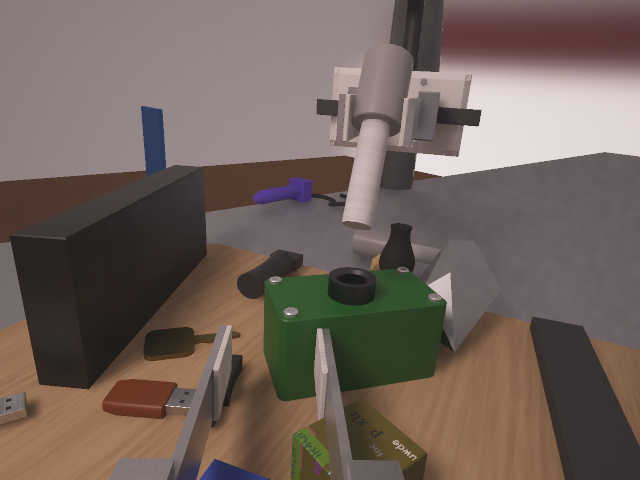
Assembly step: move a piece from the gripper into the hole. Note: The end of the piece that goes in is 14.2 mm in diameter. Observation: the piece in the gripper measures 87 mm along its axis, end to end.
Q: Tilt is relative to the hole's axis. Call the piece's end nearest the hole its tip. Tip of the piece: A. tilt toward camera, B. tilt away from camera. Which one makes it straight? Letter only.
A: B
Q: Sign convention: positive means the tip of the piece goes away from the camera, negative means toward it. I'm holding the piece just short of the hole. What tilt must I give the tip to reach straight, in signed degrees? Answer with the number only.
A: 30.9
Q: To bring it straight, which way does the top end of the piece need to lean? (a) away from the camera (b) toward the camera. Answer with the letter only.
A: b
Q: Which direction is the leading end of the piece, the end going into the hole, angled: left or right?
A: left
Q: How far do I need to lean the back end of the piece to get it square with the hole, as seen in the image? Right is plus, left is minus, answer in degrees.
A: -5.6°
